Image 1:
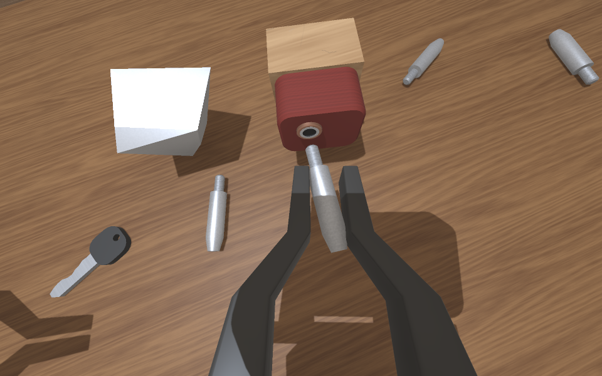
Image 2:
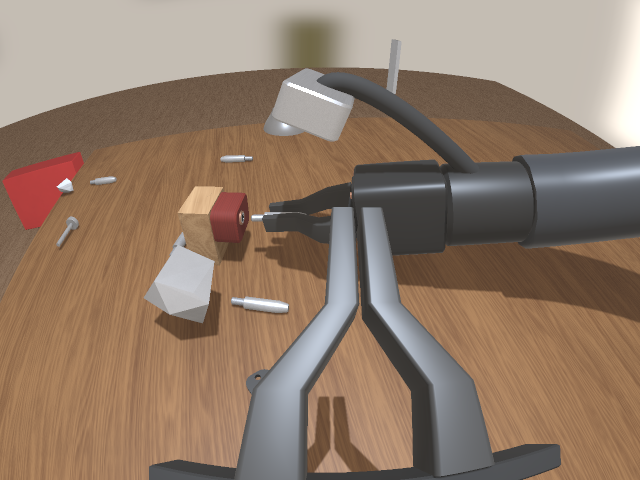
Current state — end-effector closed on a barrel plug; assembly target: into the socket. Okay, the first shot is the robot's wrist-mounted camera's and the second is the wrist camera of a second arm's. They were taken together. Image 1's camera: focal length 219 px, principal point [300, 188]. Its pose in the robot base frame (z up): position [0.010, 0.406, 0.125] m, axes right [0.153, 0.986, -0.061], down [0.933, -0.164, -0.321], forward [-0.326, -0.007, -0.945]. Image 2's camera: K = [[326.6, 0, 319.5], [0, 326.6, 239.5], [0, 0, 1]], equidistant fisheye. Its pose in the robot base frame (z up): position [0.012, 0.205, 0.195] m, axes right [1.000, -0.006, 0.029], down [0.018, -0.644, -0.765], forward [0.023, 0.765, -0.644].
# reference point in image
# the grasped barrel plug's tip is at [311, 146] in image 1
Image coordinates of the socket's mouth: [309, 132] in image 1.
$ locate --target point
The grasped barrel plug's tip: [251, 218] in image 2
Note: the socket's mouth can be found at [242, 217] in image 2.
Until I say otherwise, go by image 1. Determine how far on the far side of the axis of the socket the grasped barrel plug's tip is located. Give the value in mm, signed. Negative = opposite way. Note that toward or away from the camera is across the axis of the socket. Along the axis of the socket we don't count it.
0.0
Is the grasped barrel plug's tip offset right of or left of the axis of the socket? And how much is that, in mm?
0.0 mm
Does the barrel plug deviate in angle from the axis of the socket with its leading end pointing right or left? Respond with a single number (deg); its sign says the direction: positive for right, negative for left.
-7.5
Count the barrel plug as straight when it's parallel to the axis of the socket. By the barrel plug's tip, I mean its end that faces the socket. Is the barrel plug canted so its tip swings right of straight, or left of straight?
Left
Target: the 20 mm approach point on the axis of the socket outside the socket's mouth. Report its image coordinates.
[314, 174]
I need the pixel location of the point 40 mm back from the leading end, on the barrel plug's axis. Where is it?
[336, 240]
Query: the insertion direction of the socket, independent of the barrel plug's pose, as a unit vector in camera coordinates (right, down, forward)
[-0.09, -0.94, 0.33]
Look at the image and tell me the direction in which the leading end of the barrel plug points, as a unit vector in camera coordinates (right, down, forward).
[-0.22, -0.93, 0.31]
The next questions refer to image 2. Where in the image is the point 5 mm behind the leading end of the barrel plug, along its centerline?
[257, 218]
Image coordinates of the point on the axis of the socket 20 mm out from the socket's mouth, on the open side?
[267, 219]
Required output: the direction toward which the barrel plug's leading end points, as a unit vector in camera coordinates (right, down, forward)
[-1.00, 0.01, -0.09]
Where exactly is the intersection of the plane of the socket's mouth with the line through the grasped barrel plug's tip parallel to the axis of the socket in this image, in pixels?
[242, 217]
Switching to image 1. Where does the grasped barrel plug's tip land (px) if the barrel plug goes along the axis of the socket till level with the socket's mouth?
[309, 132]
